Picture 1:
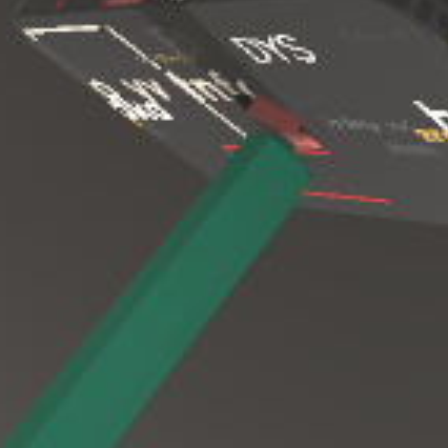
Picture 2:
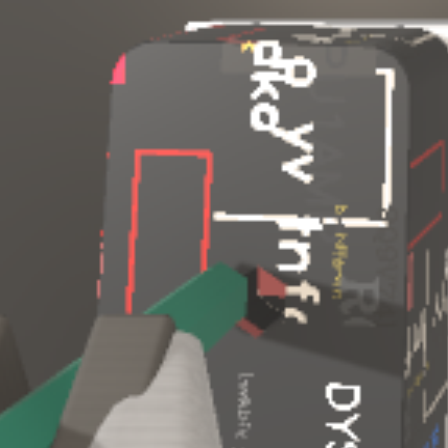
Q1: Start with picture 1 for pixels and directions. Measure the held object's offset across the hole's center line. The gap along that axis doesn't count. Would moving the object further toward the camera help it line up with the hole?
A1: Yes
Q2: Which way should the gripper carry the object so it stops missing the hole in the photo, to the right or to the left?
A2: It should carry it to the left.
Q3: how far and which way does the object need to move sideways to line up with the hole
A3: 2.9 mm left
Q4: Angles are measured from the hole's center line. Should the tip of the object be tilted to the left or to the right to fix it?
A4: The tip should be tilted to the left.
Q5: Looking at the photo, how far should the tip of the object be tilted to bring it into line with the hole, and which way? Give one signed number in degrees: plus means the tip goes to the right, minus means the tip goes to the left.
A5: -10°
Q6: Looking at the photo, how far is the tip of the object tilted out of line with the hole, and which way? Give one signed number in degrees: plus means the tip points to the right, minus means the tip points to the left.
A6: 10°
